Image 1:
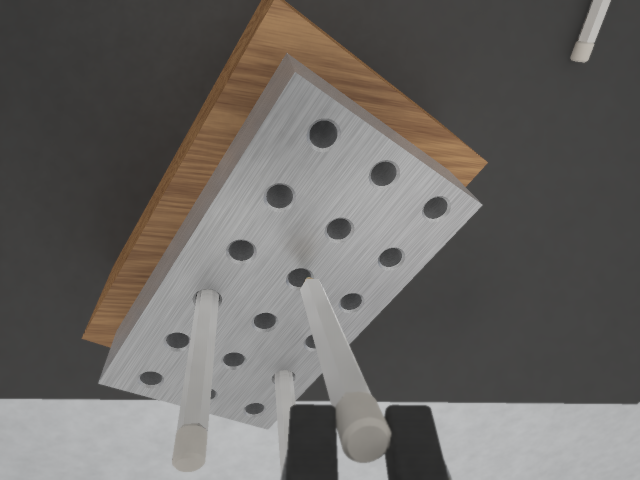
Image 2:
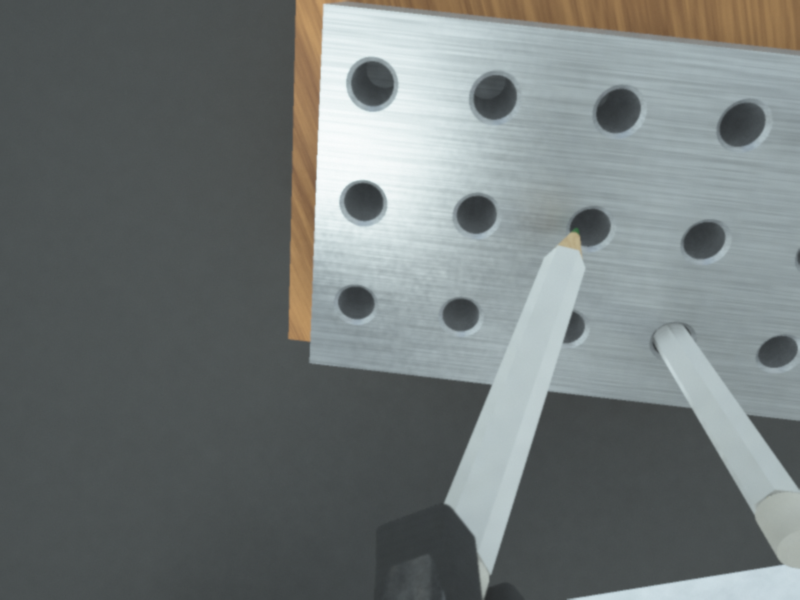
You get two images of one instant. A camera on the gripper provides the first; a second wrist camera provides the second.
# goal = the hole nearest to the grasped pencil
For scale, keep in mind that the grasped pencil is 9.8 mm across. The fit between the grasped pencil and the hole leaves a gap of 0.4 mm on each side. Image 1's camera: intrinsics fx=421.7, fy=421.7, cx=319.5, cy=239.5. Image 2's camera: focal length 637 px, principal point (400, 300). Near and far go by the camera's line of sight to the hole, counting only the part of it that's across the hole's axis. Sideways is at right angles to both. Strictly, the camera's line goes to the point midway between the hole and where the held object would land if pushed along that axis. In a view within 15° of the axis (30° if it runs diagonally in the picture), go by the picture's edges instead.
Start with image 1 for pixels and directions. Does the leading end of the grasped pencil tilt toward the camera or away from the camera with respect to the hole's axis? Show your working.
If it were straight, the grasped pencil would be seen about 39° from end-on
It's seen about 18° from end-on
Its rear end leans 39 - 18 = 21° toward the camera, so its leading end points away from the camera
Final answer: away

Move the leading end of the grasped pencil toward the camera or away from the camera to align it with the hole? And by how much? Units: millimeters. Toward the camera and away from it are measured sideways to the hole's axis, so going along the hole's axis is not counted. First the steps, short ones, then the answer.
Image 1: leading end at (307, 277), hole at (300, 279)
Image 2: leading end at (576, 229), hole at (591, 229)
Let g be the gap along the axis, d the offset away from image 1's camera, and s the offset to the right in image 1
s ≈ 3.5 mm
In image 1 it looks -0.2 mm out along the axis: 0.63 g + 0.78 d - 0.01 s = -0.2
In image 2 it looks -3.0 mm across the axis (right is positive): 1.0 d - 0.03 s = -3.0
Solving: g = 3.3 mm, d = -2.9 mm
Final answer: away, 2.9 mm

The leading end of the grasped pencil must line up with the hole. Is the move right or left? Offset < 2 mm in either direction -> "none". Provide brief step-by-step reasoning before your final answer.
Leading end at (307, 277), hole at (300, 279)
Gap along the axis ≈ 3.4 mm
Pushed straight in, it lands at (306, 272)
Its miss has a component of 7.9 px right
Scale that way ≈ 2.25 px/mm
Offset = 7.9 / 2.25 = 3.5 mm
Final answer: left

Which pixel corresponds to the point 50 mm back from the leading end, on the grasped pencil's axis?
(324, 322)

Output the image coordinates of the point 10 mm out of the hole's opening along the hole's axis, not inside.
(302, 293)

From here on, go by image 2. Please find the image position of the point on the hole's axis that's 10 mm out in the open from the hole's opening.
(599, 243)

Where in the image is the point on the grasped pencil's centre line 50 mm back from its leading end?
(532, 352)

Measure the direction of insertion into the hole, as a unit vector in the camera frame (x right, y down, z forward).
[0.06, -0.44, 0.90]

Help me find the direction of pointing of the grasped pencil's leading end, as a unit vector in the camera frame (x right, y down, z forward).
[0.38, -0.56, 0.73]

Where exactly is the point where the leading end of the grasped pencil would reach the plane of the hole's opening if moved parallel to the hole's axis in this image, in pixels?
(574, 225)
